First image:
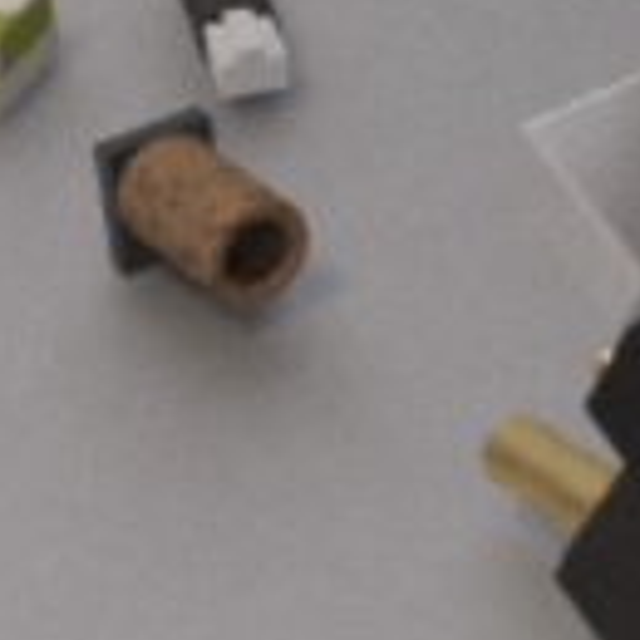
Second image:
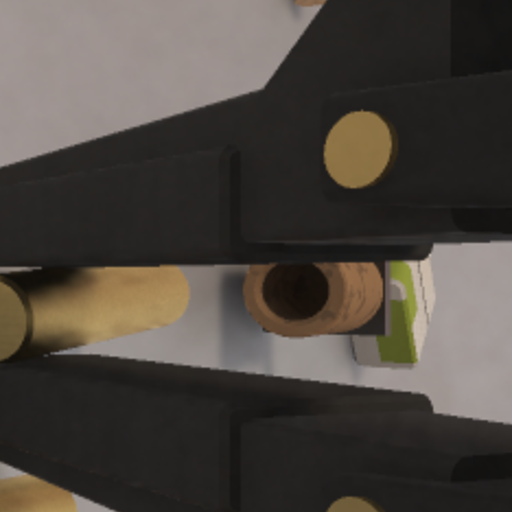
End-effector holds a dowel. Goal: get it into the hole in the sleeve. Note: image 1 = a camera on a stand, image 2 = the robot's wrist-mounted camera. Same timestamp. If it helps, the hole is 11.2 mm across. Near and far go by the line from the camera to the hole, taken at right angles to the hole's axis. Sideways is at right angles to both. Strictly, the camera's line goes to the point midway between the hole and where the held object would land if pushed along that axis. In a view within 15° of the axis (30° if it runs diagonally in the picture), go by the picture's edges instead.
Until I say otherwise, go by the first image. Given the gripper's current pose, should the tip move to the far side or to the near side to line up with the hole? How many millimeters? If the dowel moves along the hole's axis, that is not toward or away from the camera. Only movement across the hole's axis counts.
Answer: Near side, 1.3 mm

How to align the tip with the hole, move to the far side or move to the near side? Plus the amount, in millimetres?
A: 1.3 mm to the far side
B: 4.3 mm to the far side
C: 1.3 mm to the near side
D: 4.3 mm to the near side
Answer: C

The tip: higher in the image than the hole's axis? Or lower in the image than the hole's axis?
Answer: Lower

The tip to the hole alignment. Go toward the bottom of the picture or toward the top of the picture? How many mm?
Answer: Up, 1.1 mm

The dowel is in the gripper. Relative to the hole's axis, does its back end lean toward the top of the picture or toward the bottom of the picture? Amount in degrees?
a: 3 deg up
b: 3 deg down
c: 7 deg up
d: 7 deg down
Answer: a

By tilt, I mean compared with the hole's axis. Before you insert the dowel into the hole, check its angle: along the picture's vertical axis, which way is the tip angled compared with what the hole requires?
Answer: Down
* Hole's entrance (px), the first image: (261, 255)
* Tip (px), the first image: (506, 445)
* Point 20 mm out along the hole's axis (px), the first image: (341, 313)
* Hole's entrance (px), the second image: (293, 290)
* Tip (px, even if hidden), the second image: (154, 292)
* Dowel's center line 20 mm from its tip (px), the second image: (92, 302)
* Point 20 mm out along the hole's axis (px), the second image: (255, 291)
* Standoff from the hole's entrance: 56.8 mm
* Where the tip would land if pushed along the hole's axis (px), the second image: (283, 289)
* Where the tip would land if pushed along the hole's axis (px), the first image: (261, 264)
